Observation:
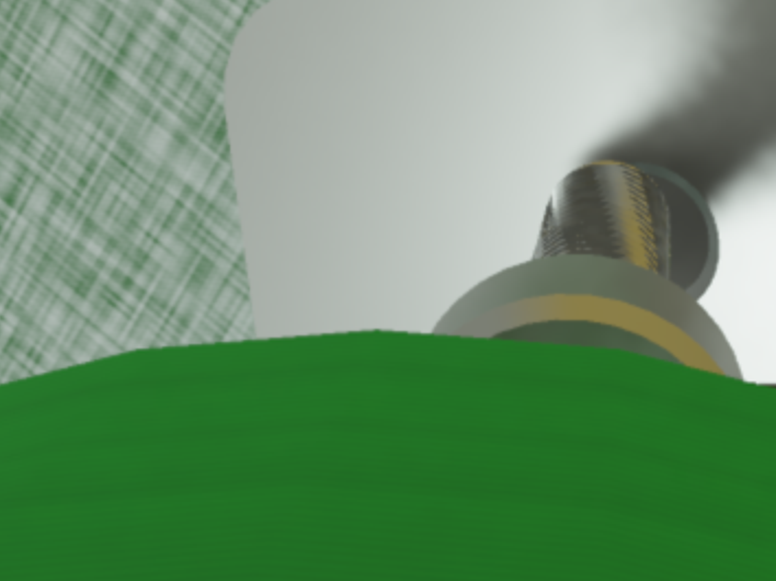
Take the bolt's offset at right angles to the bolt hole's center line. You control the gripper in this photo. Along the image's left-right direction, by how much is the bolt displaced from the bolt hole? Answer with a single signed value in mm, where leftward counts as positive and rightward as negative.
+3.7 mm

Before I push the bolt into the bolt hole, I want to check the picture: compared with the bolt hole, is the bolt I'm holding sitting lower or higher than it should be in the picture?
higher

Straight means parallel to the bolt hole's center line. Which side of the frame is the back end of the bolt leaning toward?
Right

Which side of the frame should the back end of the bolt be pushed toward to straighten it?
Left
